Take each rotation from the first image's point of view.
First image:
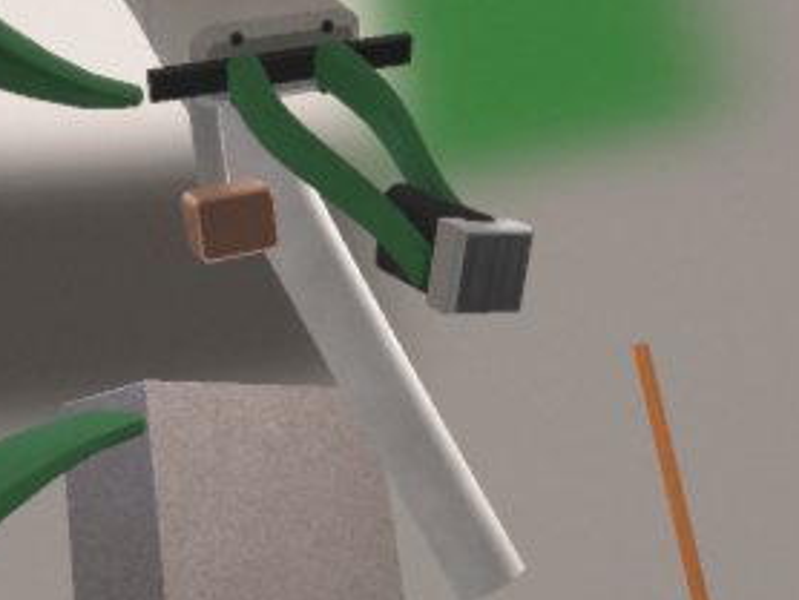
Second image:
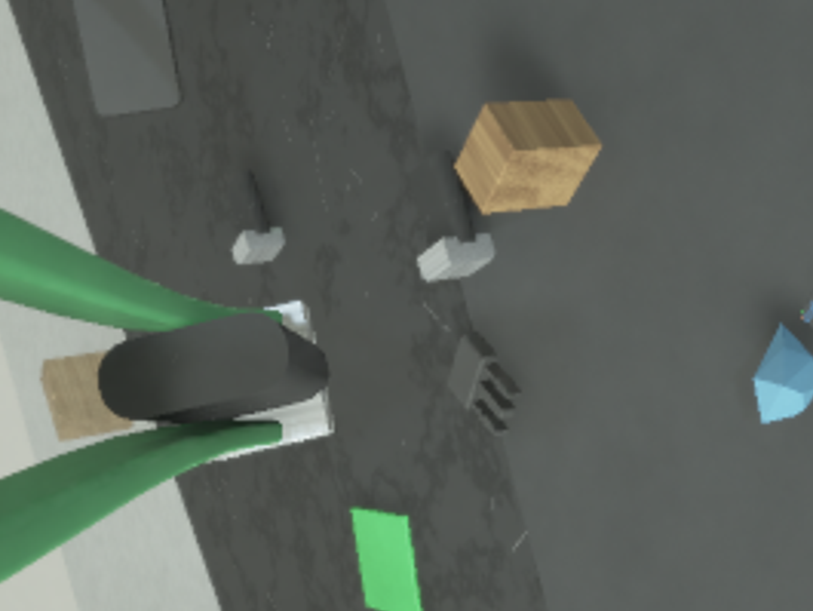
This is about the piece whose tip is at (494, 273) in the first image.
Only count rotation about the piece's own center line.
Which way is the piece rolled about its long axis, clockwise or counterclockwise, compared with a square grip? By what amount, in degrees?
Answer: 13° clockwise
